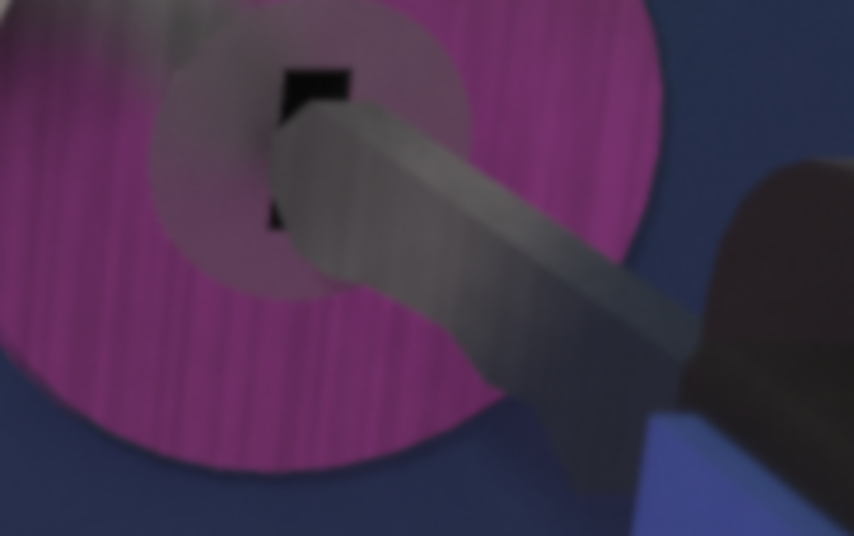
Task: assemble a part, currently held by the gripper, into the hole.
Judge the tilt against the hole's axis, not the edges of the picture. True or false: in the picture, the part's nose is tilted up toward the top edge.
False
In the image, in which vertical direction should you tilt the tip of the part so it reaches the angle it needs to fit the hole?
Up
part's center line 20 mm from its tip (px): (559, 355)
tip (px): (301, 159)
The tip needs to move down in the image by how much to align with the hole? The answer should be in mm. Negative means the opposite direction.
0.0
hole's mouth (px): (309, 149)
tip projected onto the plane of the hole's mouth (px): (290, 150)
